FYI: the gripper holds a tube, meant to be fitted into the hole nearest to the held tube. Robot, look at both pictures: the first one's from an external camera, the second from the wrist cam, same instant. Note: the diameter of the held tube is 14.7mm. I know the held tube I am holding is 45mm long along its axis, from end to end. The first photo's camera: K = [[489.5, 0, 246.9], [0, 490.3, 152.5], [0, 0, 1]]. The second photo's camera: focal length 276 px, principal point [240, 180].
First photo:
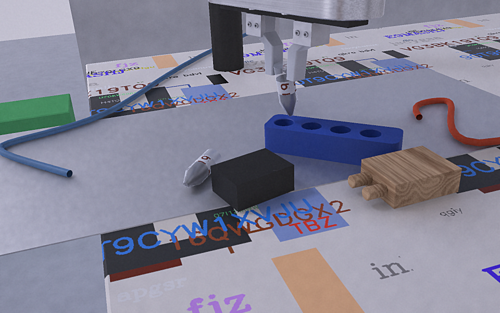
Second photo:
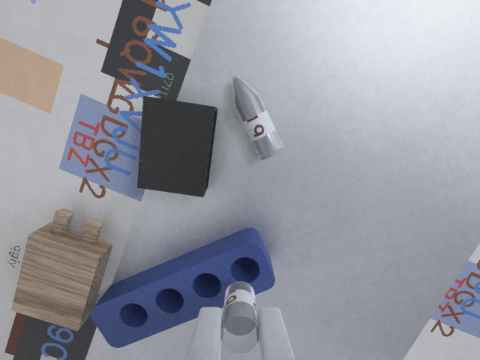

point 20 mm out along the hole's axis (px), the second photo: [245, 293]
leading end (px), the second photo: [239, 284]

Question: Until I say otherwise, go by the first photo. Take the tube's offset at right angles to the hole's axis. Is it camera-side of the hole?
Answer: No.

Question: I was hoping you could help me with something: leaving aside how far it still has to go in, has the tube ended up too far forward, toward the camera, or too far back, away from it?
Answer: back
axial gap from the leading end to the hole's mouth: 5 mm
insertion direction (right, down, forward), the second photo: [0.00, -0.22, 0.98]
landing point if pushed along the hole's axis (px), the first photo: [290, 121]
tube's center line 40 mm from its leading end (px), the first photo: [283, 70]

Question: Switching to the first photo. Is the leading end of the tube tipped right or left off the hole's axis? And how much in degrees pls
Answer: right, 7.2 degrees

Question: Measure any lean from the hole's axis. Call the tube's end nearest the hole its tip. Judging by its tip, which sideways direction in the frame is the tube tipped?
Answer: Right
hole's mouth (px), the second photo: [245, 271]

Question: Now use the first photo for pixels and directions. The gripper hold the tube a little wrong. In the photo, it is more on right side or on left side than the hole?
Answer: Right side
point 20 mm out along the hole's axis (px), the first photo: [283, 98]
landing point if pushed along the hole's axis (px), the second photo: [239, 279]

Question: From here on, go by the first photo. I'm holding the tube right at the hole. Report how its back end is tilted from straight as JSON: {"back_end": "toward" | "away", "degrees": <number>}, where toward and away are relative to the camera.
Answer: {"back_end": "toward", "degrees": 7.2}

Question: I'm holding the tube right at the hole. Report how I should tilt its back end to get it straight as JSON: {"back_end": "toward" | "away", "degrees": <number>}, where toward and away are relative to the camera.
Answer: {"back_end": "away", "degrees": 7.2}
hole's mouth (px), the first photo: [284, 122]
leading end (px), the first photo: [290, 115]
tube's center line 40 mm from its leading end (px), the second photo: [240, 327]

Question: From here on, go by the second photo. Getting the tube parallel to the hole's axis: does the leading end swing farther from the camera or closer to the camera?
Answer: closer

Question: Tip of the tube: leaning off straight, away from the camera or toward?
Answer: Away
